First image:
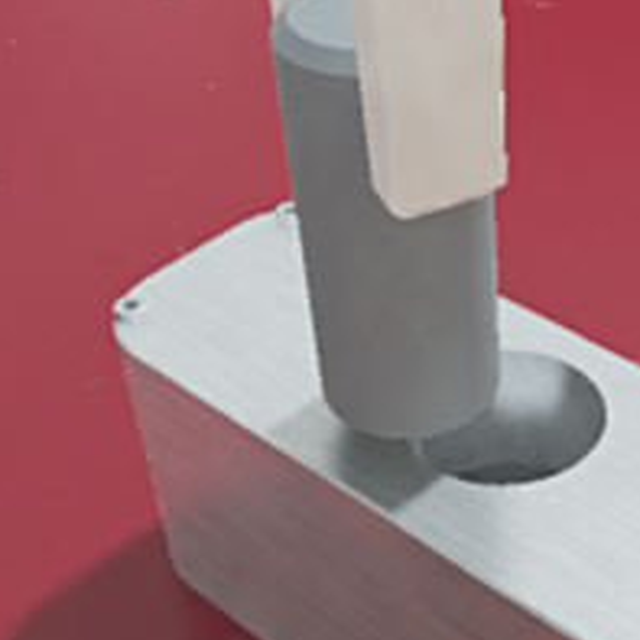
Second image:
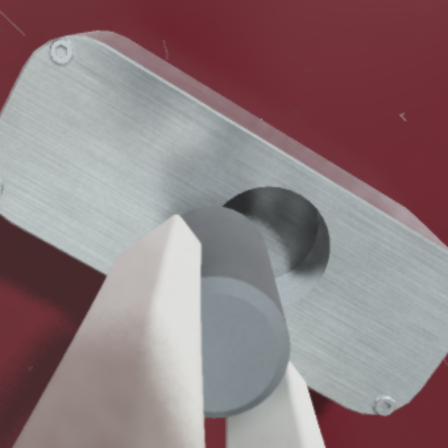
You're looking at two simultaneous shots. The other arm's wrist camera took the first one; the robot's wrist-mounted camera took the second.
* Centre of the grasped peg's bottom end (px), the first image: (412, 388)
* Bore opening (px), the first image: (504, 414)
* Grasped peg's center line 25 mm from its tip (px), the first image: (397, 230)
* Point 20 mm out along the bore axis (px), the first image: (499, 292)
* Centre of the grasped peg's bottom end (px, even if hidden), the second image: (212, 258)
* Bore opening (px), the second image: (267, 248)
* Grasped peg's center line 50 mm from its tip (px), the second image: (214, 344)
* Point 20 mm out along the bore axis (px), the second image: (274, 275)
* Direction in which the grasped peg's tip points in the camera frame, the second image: [-0.01, -0.33, 0.94]
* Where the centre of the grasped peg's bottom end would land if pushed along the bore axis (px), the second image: (211, 253)
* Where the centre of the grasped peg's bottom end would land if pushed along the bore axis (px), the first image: (414, 410)

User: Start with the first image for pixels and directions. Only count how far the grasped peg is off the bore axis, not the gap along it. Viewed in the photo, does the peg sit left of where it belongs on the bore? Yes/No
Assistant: Yes

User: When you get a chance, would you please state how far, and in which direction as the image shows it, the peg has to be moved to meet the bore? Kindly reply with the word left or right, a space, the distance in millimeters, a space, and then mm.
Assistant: right 11.8 mm

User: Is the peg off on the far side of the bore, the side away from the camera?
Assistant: Yes

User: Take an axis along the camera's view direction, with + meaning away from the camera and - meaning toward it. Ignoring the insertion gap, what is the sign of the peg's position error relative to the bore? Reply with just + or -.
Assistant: +

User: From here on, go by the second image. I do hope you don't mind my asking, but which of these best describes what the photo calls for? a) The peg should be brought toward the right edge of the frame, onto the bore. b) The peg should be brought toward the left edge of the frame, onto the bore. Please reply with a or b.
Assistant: a
